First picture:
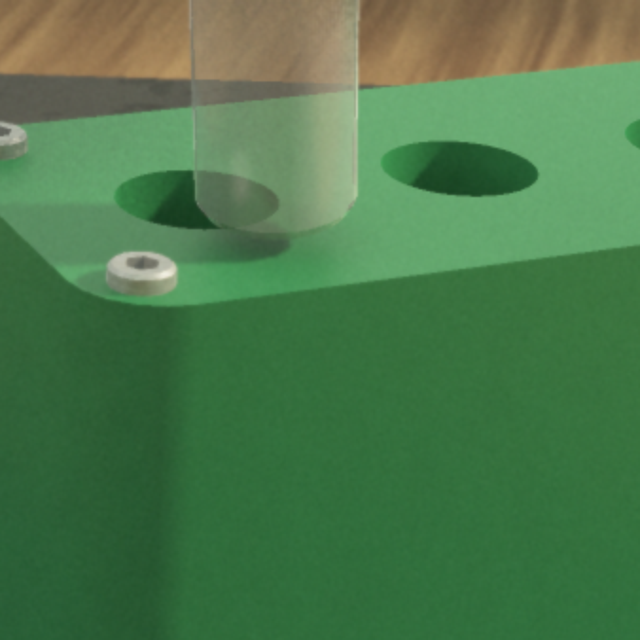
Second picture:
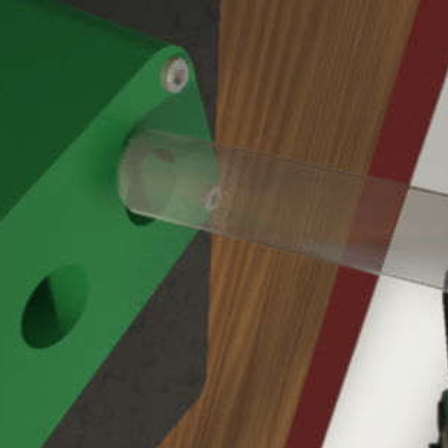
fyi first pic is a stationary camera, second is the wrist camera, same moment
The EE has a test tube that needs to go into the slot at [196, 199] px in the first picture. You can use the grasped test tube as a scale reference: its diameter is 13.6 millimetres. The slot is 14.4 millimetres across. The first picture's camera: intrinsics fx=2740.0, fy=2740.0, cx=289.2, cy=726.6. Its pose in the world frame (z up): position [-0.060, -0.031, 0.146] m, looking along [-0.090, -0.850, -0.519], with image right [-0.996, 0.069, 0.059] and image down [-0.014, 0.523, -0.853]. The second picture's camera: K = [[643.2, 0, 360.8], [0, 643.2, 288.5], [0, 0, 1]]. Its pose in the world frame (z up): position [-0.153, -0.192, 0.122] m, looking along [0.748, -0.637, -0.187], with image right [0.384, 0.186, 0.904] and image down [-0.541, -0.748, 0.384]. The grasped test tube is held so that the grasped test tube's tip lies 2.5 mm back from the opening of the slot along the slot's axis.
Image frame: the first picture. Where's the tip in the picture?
x=275, y=204
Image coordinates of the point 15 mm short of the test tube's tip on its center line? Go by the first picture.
x=274, y=37
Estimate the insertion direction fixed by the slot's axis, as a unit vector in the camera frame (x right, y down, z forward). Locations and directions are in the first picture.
[-0.06, 0.85, 0.52]
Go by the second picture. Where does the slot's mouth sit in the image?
x=152, y=187
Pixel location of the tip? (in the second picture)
x=140, y=170
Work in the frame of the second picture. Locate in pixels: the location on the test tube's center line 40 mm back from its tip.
x=379, y=226
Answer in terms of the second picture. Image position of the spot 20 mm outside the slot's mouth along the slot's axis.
x=252, y=229
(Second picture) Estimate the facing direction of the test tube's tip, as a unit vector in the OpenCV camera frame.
[-0.95, -0.25, 0.21]
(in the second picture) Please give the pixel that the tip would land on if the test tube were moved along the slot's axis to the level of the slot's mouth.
x=127, y=165
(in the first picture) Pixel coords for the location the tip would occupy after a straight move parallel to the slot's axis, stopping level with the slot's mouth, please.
x=274, y=232
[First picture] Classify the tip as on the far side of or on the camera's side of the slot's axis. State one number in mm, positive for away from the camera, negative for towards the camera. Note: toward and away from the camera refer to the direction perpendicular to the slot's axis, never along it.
-7
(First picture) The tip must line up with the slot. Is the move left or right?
left
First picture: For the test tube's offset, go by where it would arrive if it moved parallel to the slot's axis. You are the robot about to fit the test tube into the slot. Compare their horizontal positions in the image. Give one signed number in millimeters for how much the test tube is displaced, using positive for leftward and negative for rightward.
-7 mm
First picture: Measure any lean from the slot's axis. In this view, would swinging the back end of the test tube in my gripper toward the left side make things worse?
Yes
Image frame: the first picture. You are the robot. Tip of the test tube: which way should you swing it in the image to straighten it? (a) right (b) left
b
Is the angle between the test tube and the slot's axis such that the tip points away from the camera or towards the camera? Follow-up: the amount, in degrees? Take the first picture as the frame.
away, 8°
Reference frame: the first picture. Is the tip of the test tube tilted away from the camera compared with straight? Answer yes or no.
yes
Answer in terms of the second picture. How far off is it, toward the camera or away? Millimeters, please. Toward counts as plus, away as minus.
+10 mm
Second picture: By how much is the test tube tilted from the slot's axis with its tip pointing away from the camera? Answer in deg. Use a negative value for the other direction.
1
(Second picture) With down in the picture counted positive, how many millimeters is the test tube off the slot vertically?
-2 mm
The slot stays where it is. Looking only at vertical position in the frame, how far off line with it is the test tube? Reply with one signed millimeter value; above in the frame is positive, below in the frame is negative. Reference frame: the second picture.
+2 mm
